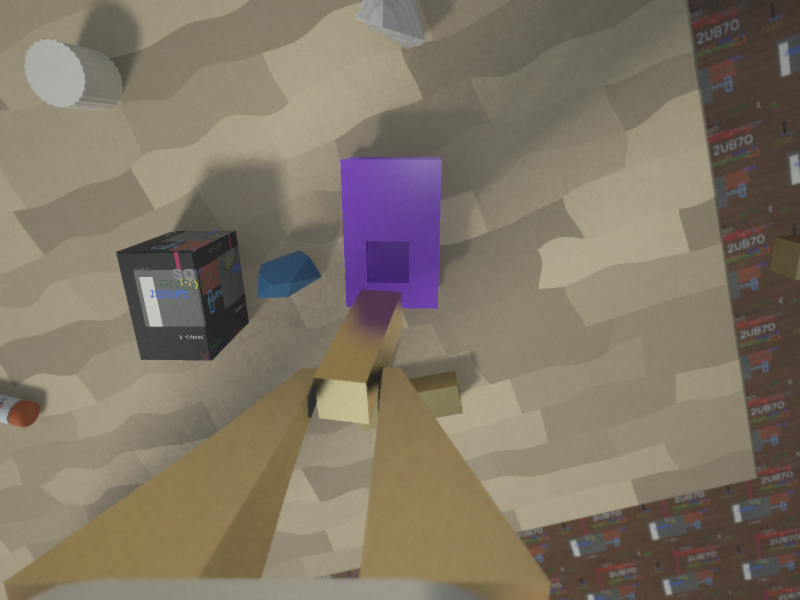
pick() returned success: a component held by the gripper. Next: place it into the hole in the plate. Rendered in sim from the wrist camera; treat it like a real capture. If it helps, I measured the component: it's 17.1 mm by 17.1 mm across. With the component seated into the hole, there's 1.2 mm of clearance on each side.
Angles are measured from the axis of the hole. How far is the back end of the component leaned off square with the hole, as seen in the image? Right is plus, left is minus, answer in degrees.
-4°

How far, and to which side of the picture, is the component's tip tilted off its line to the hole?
4° to the right

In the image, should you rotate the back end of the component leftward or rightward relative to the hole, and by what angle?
Rightward, 4°

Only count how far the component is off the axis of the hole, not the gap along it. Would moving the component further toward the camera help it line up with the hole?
Yes

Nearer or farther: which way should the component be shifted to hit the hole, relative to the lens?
Nearer

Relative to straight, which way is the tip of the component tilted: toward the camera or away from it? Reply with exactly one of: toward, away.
toward

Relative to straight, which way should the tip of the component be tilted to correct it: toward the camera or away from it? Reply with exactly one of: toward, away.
away

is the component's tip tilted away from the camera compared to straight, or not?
no
